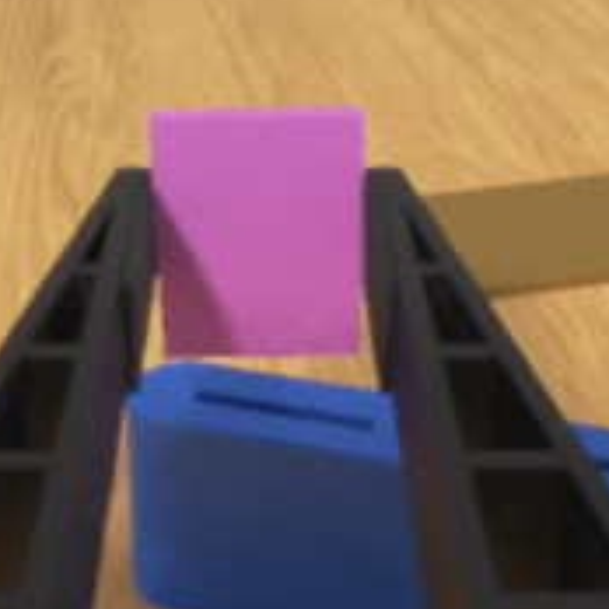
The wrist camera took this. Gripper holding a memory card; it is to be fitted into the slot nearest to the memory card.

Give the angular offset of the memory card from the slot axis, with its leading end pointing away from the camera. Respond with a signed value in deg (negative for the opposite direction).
3.9

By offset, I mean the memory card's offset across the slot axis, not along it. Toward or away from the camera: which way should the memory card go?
Away from the camera

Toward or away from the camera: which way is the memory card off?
Toward the camera

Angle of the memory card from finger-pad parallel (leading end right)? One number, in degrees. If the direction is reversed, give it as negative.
1.3

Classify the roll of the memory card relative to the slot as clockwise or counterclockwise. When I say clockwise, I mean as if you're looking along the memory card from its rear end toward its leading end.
Counterclockwise

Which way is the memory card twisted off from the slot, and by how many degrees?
Counterclockwise, 18.2°
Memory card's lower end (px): (262, 353)
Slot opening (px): (280, 409)
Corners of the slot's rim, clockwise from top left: (196, 389), (374, 419), (369, 429), (189, 399)
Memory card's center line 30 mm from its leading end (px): (256, 127)

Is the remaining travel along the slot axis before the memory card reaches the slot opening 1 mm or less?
No
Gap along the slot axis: 13.0 mm
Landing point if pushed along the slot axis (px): (261, 443)
